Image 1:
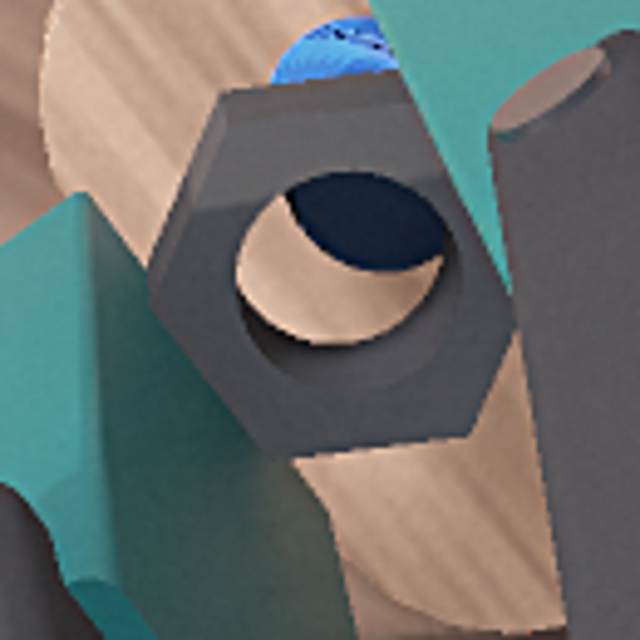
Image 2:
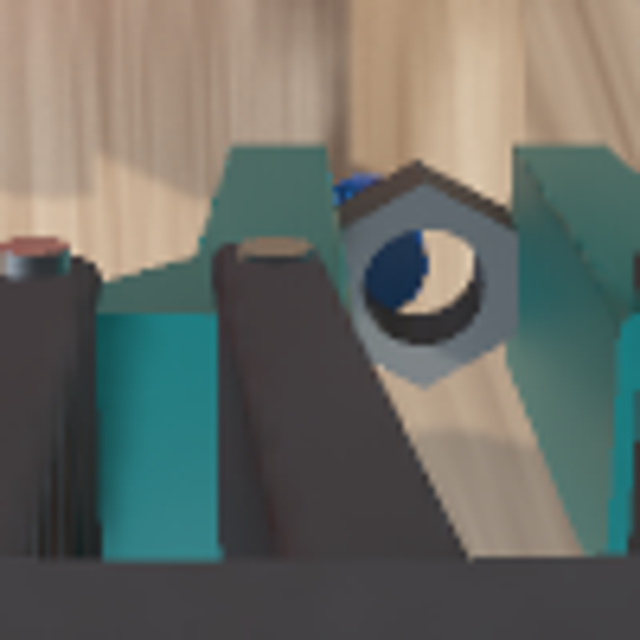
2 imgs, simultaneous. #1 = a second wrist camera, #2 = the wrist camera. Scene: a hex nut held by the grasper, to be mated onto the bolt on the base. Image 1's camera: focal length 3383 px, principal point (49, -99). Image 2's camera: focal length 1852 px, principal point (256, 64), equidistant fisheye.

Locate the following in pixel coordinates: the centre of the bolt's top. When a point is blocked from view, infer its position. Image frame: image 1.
(386, 178)
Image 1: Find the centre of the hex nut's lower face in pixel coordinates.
(335, 238)
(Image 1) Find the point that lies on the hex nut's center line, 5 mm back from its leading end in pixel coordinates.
(343, 263)
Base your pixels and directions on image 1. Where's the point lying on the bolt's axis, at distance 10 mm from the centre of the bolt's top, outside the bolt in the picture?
(407, 233)
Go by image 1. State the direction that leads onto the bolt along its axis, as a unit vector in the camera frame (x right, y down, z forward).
[0.00, -0.17, 0.99]
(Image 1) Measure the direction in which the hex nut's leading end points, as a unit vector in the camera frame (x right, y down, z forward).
[0.01, -0.14, 0.99]
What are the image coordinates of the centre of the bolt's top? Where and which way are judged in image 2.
(375, 266)
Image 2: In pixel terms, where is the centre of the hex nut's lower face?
(416, 258)
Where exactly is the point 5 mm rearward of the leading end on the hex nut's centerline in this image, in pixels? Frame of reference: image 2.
(420, 275)
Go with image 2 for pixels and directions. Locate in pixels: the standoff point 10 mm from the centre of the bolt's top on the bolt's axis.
(382, 299)
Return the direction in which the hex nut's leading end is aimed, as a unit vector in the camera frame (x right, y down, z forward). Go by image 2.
[0.01, -0.19, 0.98]
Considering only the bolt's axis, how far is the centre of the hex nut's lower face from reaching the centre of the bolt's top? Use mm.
0.4 mm
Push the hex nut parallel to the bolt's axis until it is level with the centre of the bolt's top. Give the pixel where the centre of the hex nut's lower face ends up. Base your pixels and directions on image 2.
(416, 257)
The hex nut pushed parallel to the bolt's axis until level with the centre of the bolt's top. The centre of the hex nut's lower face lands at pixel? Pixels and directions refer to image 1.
(334, 236)
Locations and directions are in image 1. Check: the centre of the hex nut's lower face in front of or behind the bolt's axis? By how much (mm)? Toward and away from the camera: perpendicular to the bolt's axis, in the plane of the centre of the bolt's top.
behind, 1.9 mm
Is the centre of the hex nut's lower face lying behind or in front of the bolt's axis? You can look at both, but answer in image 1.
behind
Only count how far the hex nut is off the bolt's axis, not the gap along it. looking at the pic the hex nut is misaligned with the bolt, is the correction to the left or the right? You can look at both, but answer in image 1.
to the right
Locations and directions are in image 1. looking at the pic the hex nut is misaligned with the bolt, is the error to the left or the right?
to the left
